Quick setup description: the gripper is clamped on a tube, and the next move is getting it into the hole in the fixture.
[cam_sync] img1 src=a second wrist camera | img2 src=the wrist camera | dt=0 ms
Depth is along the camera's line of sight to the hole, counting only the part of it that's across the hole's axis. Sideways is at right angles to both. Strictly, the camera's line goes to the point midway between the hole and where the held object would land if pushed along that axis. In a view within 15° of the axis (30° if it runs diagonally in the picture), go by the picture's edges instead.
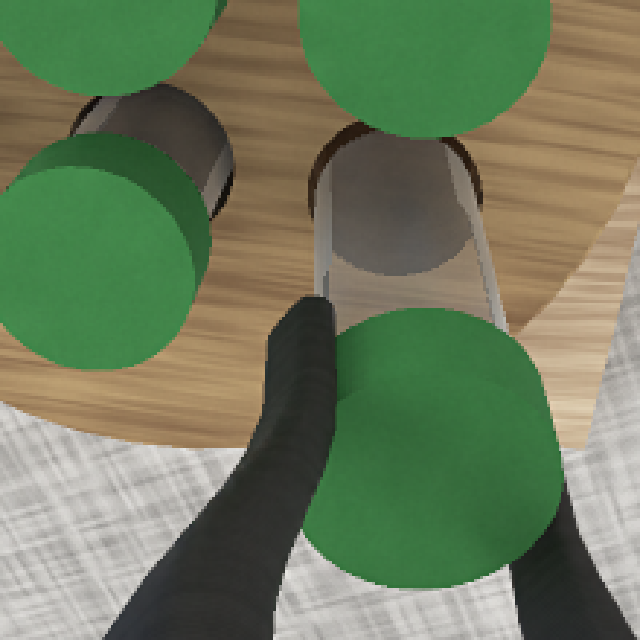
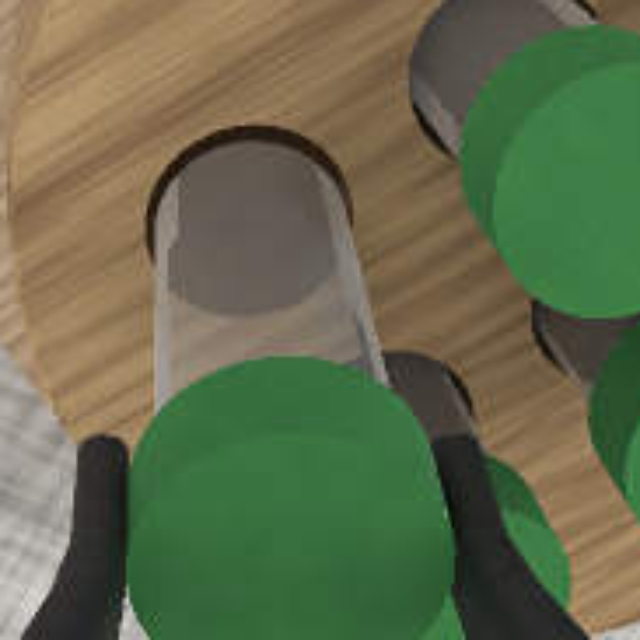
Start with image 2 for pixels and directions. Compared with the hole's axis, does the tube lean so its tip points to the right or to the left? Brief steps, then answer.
Tip at (251, 227)
50 mm back along its center line: (273, 417)
If it were straight, that would be at (321, 410)
The difference has a component of 47.0 px to the left
At about 8.94 px/mm, that's 47.0 / 8.94 = 5.3 mm
Its rear end leans asin(5.3 / 50) = 6° that way, so its tip points to the right
=> right
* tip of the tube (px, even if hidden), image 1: (394, 200)
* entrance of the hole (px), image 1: (394, 197)
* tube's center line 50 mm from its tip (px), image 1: (413, 358)
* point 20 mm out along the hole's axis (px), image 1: (389, 245)
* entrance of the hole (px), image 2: (249, 223)
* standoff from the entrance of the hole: 1.4 mm
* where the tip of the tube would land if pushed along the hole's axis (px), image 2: (249, 223)
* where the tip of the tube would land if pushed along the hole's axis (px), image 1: (394, 197)
